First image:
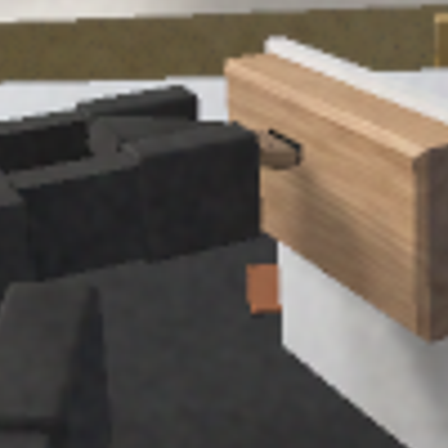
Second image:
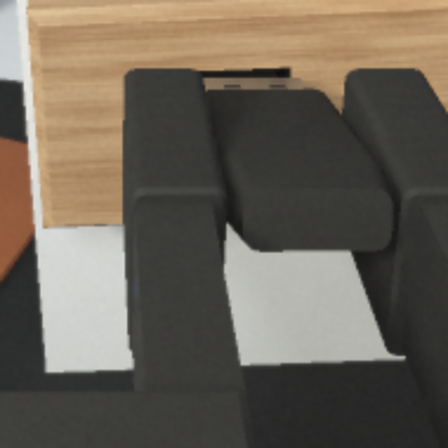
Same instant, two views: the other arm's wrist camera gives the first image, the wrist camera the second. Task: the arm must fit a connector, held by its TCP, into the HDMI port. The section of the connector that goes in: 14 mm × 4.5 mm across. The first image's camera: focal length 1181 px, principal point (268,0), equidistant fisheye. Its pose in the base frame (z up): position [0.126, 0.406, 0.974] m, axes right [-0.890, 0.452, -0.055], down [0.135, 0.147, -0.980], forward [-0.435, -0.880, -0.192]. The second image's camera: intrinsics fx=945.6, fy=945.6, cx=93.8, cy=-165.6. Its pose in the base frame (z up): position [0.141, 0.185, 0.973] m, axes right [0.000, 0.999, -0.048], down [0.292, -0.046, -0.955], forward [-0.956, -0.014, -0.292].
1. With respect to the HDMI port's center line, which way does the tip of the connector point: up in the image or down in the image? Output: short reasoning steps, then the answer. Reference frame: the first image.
Tip at (280,151)
30 mm back along its center line: (143,145)
If it were straight, that would be at (141,180)
The difference has a component of 33.9 px up in the image
At about 5.25 px/mm, that's 33.9 / 5.25 = 6.5 mm
Its tail end leans asin(6.5 / 30) = 13° that way, so its tip points down in the image
Final answer: Down

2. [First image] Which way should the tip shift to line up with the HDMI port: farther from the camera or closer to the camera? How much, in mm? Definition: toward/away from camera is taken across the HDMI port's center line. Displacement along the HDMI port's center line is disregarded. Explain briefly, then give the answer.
The first image: tip at (280,151), HDMI port at (285,147)
The second image: tip at (249,93), HDMI port at (238,85)
Let g be the gap along the axis, d the offset away from the first image's camera, and s the offset downward in the first image
s ≈ 0.6 mm
In the first image it looks 1.1 mm out along the axis: 0.9 g + 0.43 d = 1.1
In the second image it looks 1.3 mm across the axis (right is positive): -0.99 d + 0.13 s = 1.3
Solving: g = 1.8 mm, d = -1.2 mm
Final answer: 1.2 mm farther

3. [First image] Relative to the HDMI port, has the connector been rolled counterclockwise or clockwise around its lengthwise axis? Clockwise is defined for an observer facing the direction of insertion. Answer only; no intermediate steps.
Clockwise

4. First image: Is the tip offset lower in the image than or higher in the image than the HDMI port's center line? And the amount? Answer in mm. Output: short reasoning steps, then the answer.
Tip at (280,151), HDMI port at (285,147)
Gap along the axis ≈ 1.8 mm
Pushed straight in, it lands at (288,149)
Its miss has a component of 2.8 px down in the image
Scale that way ≈ 4.93 px/mm
Offset = 2.8 / 4.93 = 0.6 mm
Final answer: 0.6 mm lower

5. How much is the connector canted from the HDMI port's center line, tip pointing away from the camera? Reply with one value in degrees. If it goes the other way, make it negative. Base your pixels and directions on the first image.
6

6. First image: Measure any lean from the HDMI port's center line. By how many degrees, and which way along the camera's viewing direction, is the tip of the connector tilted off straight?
6° away from the camera

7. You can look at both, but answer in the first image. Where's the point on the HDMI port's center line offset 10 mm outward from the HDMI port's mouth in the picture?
(240,157)

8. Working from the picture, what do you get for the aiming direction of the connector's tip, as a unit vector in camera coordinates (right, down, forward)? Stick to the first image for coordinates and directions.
[0.87, 0.10, 0.49]

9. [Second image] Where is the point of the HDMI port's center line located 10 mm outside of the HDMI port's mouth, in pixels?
(249,127)

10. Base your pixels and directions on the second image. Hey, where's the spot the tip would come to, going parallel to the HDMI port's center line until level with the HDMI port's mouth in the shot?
(247,86)

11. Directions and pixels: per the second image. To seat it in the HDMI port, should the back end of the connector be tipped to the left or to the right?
left

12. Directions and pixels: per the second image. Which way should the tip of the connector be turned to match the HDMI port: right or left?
Right
